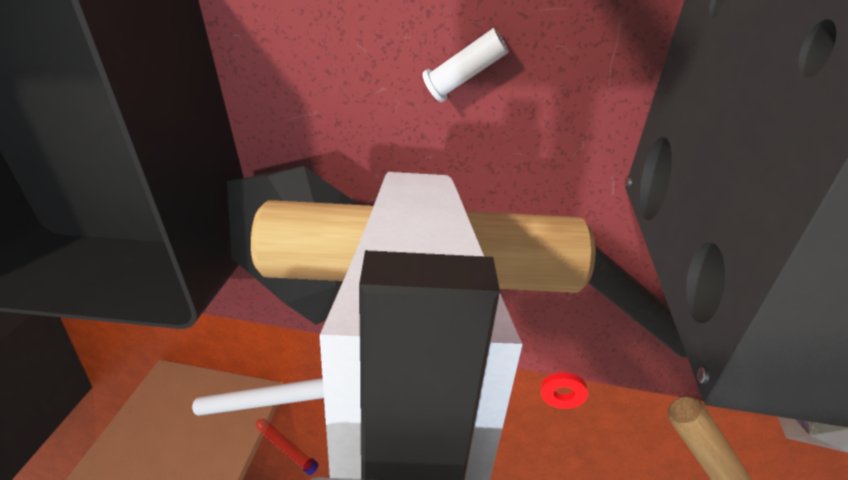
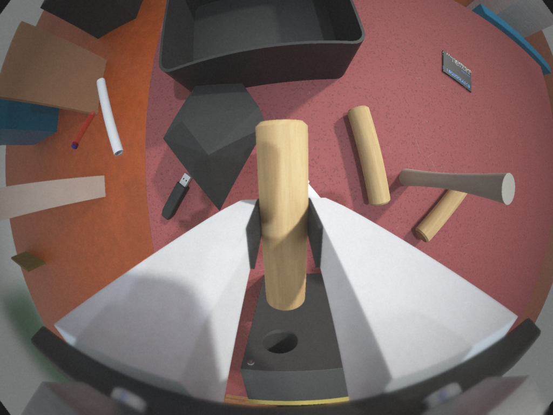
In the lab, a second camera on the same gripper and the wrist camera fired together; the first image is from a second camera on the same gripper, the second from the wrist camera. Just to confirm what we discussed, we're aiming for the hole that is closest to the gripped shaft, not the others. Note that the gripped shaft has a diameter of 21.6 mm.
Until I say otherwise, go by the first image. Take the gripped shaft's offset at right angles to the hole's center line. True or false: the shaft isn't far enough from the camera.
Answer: True

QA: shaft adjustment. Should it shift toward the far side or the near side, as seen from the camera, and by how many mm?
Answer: Far side, 2.7 mm

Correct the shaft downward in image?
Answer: Yes

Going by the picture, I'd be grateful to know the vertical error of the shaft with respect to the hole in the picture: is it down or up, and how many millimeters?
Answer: Up, 3.3 mm

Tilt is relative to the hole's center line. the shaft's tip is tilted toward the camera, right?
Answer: no

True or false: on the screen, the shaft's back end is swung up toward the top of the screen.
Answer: False
